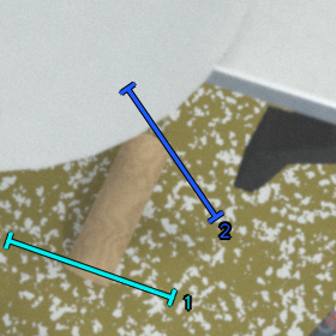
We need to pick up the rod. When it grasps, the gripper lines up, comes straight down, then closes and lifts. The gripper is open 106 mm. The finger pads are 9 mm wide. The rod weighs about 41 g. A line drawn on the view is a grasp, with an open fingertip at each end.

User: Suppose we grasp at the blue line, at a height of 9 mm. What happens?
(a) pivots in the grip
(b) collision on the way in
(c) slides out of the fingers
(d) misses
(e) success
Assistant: c
